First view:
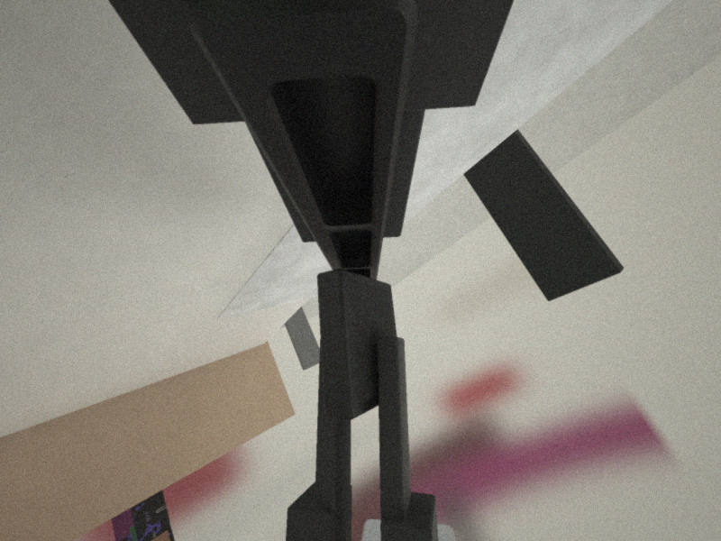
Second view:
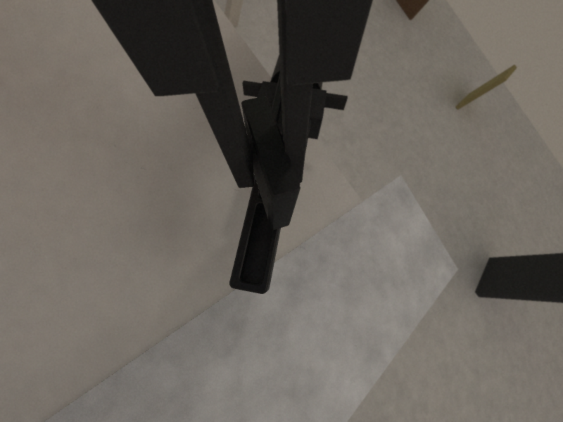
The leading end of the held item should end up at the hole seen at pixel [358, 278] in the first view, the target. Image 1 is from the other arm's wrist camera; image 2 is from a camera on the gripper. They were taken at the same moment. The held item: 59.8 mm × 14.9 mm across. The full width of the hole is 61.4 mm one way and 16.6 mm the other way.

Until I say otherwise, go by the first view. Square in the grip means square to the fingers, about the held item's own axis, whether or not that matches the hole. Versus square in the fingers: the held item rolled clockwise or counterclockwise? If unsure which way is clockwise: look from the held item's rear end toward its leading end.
counterclockwise
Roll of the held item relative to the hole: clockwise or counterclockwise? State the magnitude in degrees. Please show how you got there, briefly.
Across its leading end, its midline runs from (348, 281) to (368, 277)
Matched to the hole, that would run from (347, 280) to (370, 278)
So it's rolled about 28° counterclockwise
Answer: counterclockwise, 28°
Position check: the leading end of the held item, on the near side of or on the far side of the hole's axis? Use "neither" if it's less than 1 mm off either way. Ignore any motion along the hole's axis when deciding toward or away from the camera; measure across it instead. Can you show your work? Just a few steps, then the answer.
Leading end at (358, 279), hole at (358, 278)
Gap along the axis ≈ 7.6 mm
Pushed straight in, it lands at (357, 266)
Its miss has a component of 11.8 px to the near side
Scale that way ≈ 0.31 px/mm
Offset = 11.8 / 0.31 = 38.1 mm
Answer: near side
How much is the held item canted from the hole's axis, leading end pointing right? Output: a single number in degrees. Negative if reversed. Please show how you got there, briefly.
Leading end at (358, 279)
50 mm back along its center line: (367, 372)
If it were straight, that would be at (363, 372)
The difference has a component of 3.7 px right
At about 1.91 px/mm, that's 3.7 / 1.91 = 1.9 mm
Its rear end leans asin(1.9 / 50) = 2° that way, so its leading end points left
Answer: -2
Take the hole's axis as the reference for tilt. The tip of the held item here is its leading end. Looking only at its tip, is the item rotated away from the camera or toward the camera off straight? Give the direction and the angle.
Away from the camera, 2°
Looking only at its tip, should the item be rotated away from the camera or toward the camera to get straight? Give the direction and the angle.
Toward the camera, 2°
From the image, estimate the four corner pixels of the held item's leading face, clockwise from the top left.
(317, 273), (339, 268), (389, 284), (371, 287)
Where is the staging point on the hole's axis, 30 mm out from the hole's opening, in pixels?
(360, 321)
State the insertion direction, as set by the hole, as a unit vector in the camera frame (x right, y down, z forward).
[-0.05, -0.98, 0.21]
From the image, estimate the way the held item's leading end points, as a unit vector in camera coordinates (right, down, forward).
[-0.09, -0.97, 0.24]
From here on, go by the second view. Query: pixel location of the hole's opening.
(258, 241)
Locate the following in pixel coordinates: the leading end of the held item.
(269, 192)
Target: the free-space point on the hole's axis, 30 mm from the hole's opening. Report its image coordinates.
(254, 233)
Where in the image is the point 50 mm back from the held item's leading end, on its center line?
(269, 157)
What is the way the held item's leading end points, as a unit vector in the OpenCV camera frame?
[-0.05, 0.32, 0.95]
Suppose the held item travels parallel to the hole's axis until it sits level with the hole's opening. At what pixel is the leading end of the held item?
(269, 196)
